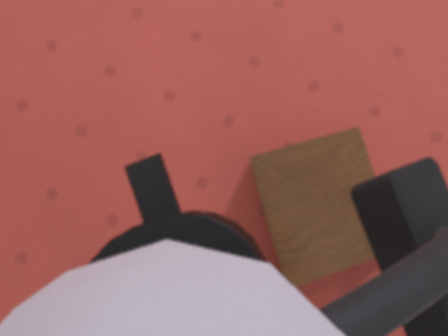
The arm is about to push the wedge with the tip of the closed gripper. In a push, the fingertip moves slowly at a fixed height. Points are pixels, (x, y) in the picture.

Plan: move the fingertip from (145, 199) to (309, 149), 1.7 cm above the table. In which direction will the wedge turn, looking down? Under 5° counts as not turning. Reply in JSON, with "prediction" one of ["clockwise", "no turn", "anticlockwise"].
{"prediction": "clockwise"}
